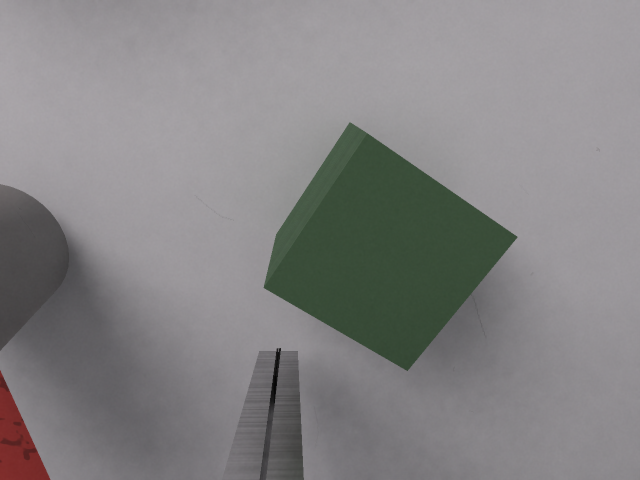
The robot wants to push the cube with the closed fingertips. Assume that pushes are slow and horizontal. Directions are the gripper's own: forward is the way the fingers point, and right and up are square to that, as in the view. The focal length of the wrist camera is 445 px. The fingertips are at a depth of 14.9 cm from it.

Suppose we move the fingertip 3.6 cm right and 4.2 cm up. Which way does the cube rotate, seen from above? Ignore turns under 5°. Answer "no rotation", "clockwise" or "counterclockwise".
counterclockwise
